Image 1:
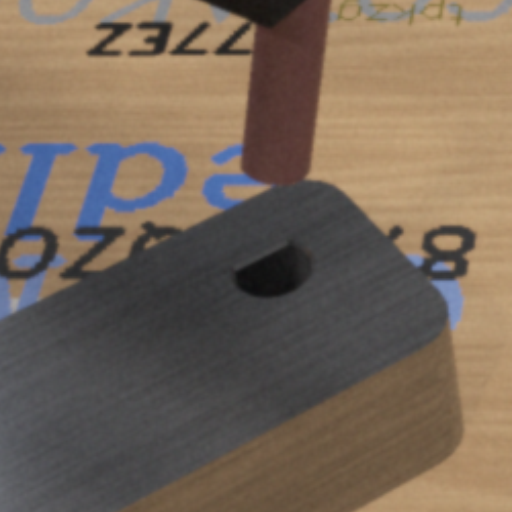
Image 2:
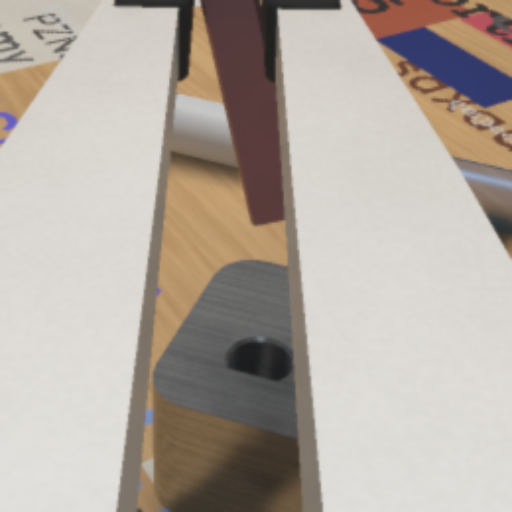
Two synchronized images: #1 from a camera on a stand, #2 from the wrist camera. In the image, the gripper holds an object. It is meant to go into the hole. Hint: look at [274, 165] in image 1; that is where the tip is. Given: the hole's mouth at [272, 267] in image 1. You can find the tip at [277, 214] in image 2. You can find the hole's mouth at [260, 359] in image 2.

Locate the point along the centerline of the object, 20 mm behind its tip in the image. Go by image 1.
[291, 22]
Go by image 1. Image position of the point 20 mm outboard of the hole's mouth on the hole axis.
[249, 147]
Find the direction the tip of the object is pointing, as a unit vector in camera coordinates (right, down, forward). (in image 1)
[-0.16, 0.85, 0.50]
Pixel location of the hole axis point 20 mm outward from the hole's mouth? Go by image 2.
[263, 247]
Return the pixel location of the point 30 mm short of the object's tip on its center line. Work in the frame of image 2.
[236, 27]
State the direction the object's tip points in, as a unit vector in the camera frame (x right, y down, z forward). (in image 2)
[0.20, 0.95, 0.24]
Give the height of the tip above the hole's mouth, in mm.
21.6 mm
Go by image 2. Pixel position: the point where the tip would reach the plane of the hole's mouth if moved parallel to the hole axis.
[273, 333]
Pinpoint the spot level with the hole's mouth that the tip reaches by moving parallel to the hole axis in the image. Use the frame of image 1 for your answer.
[299, 296]
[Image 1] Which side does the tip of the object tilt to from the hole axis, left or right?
left
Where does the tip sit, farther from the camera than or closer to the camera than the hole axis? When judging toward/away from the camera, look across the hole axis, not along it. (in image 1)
closer
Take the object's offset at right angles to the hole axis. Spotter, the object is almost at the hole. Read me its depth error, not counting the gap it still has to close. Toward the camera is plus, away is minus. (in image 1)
+6.0 mm
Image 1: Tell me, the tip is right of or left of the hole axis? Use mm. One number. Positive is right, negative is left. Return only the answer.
+2.5
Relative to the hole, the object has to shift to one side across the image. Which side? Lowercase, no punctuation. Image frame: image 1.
left
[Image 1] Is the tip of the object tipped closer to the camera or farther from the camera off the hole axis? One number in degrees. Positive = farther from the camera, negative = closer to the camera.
-4
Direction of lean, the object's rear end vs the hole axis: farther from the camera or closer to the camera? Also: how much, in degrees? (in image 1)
farther, 4°
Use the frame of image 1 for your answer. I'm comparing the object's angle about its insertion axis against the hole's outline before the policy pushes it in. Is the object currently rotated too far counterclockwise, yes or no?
Yes.
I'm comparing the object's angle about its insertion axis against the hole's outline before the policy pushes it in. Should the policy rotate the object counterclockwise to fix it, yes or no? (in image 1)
No.
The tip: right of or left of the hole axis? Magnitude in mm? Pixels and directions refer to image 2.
right, 2.0 mm
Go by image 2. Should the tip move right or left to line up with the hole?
left
